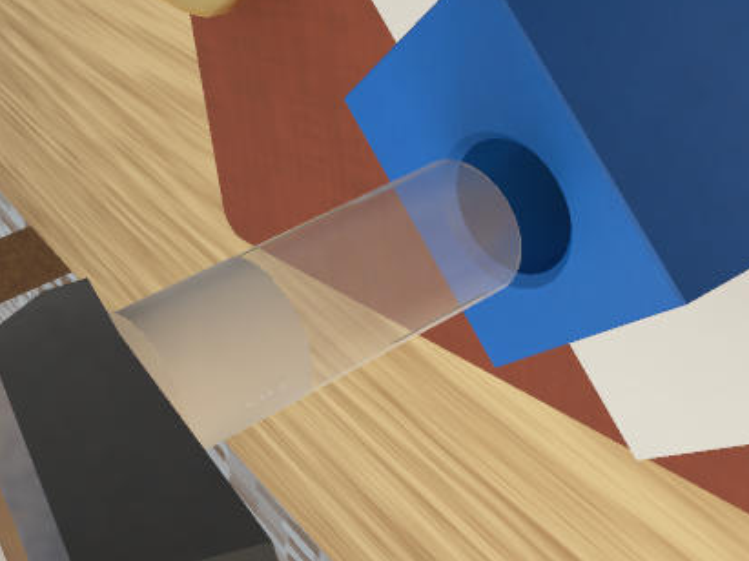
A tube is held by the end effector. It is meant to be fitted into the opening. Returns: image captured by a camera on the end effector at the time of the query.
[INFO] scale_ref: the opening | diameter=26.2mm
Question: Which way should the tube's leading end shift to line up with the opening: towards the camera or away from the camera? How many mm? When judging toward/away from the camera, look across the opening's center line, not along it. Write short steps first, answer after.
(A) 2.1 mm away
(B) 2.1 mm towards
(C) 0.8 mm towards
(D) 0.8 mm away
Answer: Tip at [466, 225], opening at [502, 211]
Gap along the axis ≈ 9.6 mm
Pushed straight in, it lands at [507, 205]
Its miss has a component of 8.1 px towards the camera
Scale that way ≈ 3.89 px/mm
Offset = 8.1 / 3.89 = 2.1 mm
Answer: A

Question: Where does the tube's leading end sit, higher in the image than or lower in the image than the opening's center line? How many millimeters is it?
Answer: 0.5 mm higher

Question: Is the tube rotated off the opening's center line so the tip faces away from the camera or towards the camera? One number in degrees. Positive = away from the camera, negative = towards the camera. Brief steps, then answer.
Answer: If it were straight, the tube would be seen about 52° from end-on
It's seen about 51° from end-on
Its tail end leans 52 - 51 = 1° towards the camera, so its tip points away from the camera
Answer: 1

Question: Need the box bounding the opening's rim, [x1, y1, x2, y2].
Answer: [448, 142, 562, 278]

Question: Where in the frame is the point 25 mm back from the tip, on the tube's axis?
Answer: [356, 281]

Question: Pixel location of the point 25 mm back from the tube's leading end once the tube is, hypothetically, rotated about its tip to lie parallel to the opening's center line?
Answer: [353, 280]

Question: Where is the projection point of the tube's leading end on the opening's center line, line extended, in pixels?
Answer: [461, 231]
